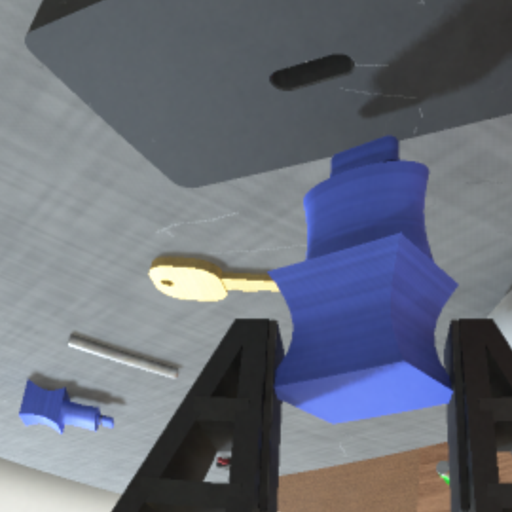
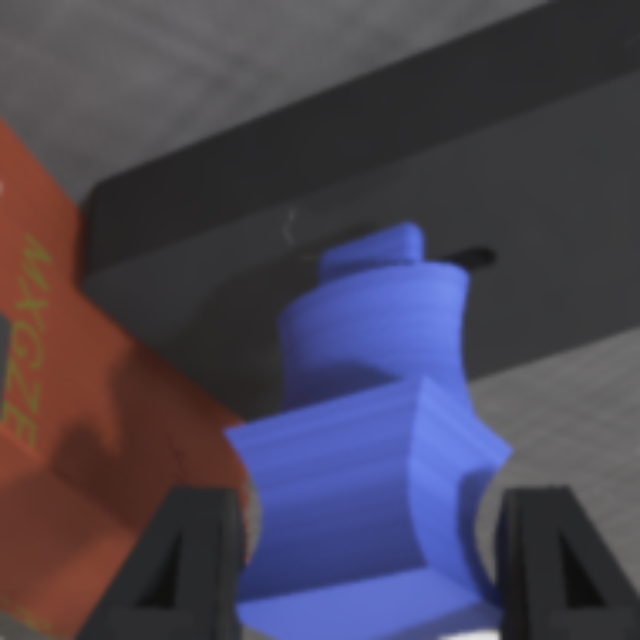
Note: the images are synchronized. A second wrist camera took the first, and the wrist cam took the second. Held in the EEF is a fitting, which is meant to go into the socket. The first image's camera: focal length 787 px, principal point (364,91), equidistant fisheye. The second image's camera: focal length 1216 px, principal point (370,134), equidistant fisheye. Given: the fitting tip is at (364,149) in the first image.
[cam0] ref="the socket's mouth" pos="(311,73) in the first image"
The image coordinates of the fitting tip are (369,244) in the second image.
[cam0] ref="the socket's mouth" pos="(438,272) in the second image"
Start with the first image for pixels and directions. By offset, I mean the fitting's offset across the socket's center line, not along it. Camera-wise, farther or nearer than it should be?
Farther
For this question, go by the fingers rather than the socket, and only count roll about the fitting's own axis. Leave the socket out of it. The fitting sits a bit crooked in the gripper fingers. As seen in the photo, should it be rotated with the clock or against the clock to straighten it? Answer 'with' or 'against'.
with
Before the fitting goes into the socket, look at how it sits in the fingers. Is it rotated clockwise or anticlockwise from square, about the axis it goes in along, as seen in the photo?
It's rotated anticlockwise from square.
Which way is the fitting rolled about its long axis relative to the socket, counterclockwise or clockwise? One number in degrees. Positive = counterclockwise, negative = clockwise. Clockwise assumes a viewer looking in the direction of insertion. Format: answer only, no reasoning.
5
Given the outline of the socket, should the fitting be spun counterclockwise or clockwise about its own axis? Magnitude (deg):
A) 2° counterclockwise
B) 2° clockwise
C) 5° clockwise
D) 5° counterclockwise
C
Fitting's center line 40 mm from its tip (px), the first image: (364,390)
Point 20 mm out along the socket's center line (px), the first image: (295,183)
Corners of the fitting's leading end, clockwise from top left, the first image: (330,155), (391,133), (399,142), (338,164)
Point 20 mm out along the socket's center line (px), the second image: (457,424)
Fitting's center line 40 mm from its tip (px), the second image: (369,610)
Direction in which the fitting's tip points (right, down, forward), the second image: [0.00, -0.76, 0.65]
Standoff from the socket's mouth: 4.6 mm
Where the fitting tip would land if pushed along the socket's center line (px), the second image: (367,209)
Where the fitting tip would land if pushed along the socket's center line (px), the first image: (366,126)
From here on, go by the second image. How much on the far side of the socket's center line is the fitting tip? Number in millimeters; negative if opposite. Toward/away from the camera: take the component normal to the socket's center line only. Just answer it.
-13.2
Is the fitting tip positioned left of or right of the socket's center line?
Left
